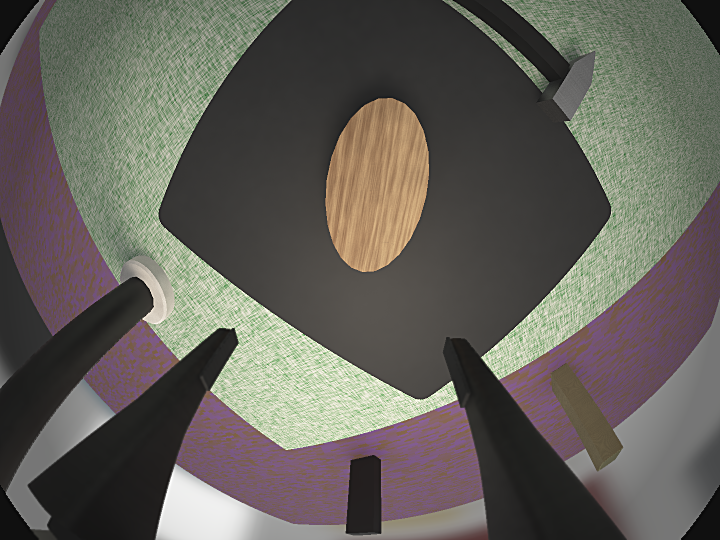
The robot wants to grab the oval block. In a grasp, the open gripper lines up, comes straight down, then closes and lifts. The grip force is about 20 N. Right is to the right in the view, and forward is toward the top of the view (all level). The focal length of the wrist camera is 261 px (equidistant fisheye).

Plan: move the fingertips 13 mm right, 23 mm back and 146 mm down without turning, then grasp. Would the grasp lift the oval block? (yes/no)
no

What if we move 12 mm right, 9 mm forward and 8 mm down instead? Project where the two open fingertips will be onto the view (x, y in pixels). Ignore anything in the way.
(268, 306) and (473, 311)

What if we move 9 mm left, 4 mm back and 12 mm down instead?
(232, 324) and (413, 333)

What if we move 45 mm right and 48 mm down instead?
(360, 282) and (499, 285)

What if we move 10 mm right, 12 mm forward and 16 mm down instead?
(269, 288) and (463, 292)
